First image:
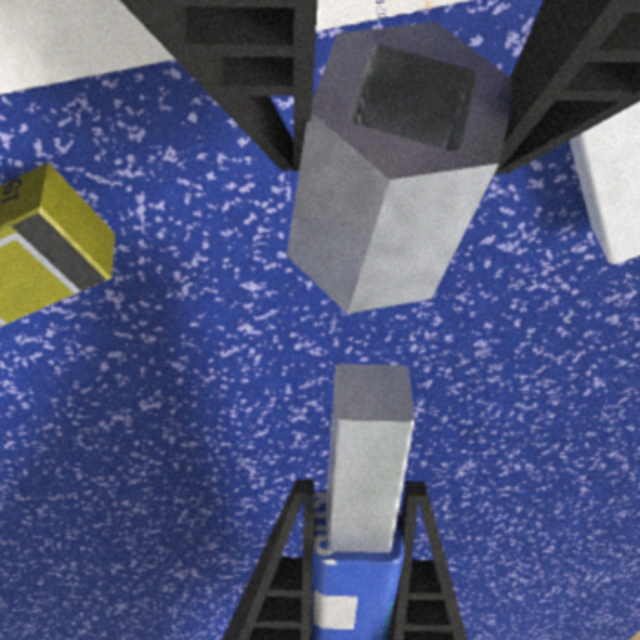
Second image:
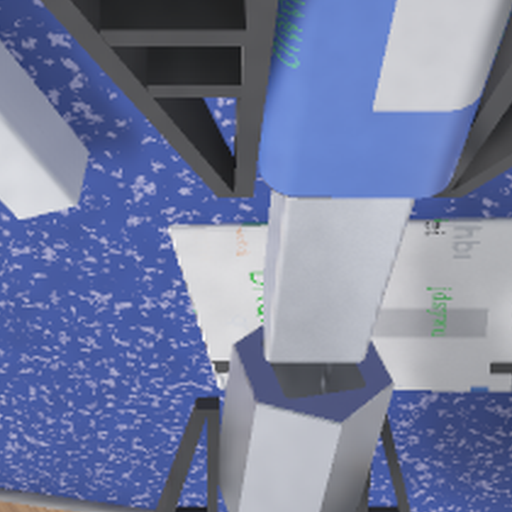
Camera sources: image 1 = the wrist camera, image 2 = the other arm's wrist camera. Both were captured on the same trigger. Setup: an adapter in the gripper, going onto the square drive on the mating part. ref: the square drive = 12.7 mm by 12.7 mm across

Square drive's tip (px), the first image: (373,391)
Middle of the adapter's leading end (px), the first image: (368,243)
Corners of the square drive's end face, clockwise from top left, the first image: (335,363), (408,365), (415,422), (337,420)
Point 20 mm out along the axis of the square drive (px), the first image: (384,304)
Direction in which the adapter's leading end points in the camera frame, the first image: [-0.07, 0.46, 0.88]
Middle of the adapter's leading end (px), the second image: (313,362)
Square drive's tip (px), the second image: (313,317)
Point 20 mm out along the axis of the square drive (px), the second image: (300,380)
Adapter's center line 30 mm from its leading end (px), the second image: (287,483)
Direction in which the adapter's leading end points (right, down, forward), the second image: [0.08, -0.69, -0.72]
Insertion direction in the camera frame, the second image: [0.00, -0.41, -0.91]
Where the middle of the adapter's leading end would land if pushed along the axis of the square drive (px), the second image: (331,275)
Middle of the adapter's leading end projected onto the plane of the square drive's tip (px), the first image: (356,365)

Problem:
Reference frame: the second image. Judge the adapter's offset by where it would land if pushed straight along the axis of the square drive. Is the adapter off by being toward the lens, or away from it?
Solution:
Away from the lens, 6.5 mm.

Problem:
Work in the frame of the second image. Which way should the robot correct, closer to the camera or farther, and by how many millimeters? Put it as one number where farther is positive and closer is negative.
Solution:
-6.5 mm

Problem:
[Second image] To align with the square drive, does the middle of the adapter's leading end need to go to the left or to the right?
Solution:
Left

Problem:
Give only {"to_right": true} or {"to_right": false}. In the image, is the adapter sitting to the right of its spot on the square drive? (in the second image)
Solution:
{"to_right": true}

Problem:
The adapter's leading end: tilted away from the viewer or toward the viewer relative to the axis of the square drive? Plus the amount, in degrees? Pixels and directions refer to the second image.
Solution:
Away, 20.2°

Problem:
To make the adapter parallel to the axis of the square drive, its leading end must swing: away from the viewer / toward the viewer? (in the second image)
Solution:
Toward

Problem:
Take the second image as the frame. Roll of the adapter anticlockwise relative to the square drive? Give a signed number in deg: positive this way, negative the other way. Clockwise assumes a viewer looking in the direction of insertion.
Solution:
-14.6

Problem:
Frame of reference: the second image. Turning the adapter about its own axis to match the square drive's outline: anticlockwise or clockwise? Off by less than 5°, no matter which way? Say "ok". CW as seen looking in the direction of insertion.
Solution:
Anticlockwise

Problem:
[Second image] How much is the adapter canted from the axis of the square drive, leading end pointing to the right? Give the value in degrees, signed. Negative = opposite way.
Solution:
0.1

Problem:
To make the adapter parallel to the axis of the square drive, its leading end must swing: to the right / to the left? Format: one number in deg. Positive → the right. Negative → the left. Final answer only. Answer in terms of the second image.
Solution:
-0.1

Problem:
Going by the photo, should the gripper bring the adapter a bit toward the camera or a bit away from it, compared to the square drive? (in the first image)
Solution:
A bit toward the camera, 5.6 mm.

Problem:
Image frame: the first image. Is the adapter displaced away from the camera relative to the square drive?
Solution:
Yes
